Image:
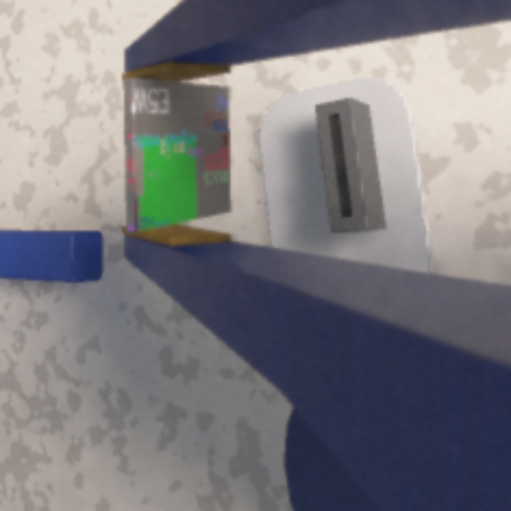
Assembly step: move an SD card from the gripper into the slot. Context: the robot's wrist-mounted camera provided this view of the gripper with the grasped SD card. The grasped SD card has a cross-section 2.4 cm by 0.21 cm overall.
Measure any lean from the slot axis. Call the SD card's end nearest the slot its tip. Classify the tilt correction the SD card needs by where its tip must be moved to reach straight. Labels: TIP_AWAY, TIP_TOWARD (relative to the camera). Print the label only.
TIP_TOWARD
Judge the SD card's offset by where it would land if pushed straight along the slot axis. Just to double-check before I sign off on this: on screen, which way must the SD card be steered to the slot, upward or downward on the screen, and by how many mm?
Upward, 1 mm
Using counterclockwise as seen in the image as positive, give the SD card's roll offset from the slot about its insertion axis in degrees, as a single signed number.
-10
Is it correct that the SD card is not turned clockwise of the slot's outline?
No
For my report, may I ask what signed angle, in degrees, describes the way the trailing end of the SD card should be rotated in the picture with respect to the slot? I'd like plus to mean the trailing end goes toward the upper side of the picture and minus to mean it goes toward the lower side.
+7°
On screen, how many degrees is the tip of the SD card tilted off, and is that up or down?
7°, up
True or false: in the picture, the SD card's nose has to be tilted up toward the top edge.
False
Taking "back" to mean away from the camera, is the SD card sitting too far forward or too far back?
too far back
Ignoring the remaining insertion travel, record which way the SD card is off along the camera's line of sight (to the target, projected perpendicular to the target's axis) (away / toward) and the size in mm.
Away, 6 mm
